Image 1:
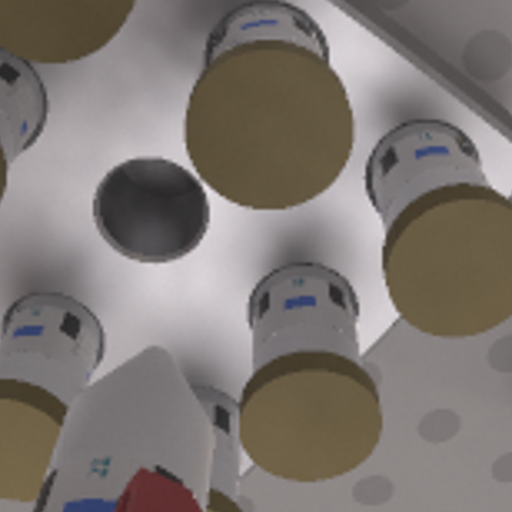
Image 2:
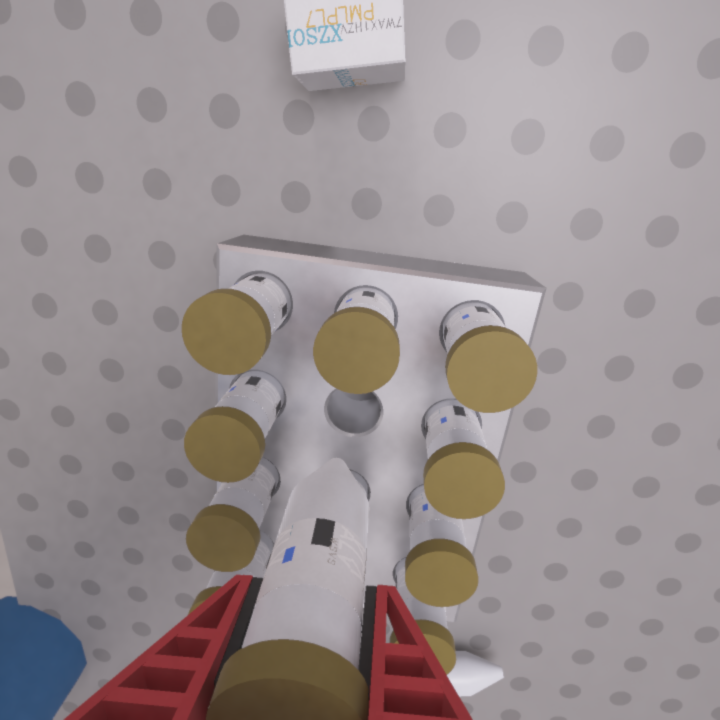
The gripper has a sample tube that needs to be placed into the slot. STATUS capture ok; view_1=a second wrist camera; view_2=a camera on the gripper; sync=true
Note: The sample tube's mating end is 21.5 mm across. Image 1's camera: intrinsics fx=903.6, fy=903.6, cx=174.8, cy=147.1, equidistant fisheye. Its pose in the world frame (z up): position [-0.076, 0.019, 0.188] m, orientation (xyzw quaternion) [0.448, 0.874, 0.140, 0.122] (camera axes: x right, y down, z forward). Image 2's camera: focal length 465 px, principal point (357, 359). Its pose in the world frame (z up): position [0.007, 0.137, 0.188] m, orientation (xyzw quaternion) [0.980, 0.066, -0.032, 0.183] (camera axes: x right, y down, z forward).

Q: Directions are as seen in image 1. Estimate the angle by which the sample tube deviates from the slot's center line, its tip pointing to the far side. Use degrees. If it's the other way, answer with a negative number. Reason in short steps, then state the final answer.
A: If it were straight, the sample tube would be seen about 35° from end-on
It's seen about 36° from end-on
Its back end leans 36 - 35 = 1° to the far side, so its tip points to the near side
Answer: -1
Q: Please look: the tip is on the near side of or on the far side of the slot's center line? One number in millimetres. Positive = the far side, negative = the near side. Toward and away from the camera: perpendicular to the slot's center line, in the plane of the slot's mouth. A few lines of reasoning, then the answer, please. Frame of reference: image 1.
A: Image 1: tip at (156, 360), slot at (150, 211)
Image 2: tip at (336, 465), slot at (353, 411)
Let g be the gap along the axis, d the offset away from image 1's camera, and s the offset to the right in image 1
s ≈ 6.8 mm
In image 1 it looks 22.8 mm out along the axis: 0.43 g + 0.9 d - 0.04 s = 22.8
In image 2 it looks 17.1 mm out along the axis: 0.47 g - 0.4 d - 0.79 s = 17.1
Solving: g = 49.5 mm, d = 2.0 mm
Answer: 2.0
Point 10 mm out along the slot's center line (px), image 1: (145, 232)
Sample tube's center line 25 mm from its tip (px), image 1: (132, 461)
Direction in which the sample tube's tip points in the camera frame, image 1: [0.11, -0.36, 0.93]
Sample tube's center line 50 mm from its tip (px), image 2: (310, 607)
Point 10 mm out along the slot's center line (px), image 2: (351, 422)
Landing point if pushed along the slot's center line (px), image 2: (352, 395)
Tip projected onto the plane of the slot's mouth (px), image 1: (181, 225)
